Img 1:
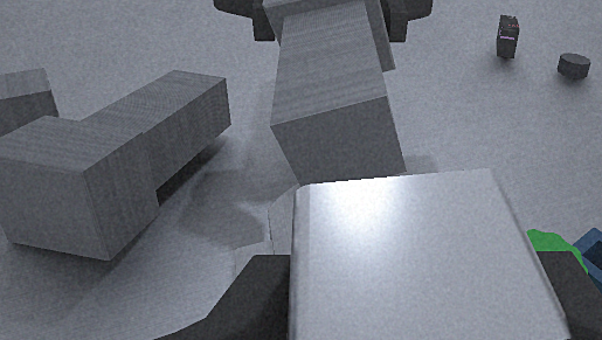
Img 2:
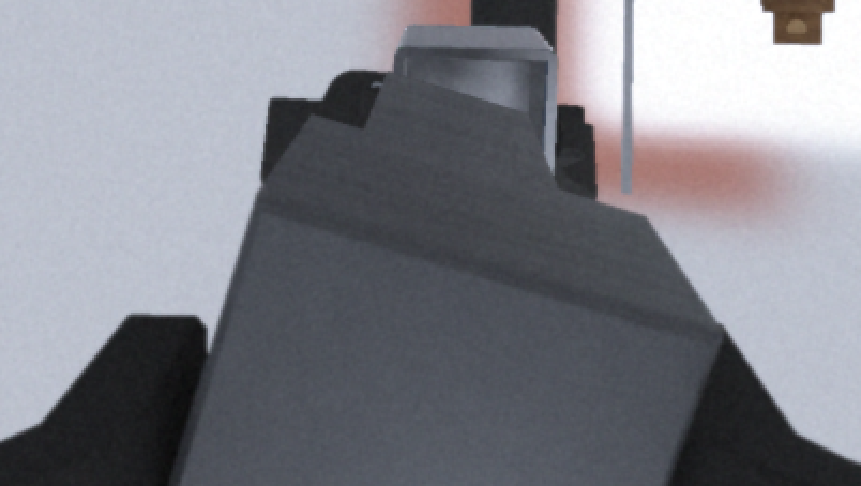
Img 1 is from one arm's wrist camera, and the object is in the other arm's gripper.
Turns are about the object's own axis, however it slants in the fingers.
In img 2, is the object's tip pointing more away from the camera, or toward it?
Away
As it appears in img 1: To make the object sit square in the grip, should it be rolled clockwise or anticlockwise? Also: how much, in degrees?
Clockwise, 16 degrees
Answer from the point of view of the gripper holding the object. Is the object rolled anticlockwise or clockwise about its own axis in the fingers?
Clockwise
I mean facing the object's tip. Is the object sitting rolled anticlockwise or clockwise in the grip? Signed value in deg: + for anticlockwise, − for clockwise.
16
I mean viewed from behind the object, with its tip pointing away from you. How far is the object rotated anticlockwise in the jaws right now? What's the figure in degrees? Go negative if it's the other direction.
-16
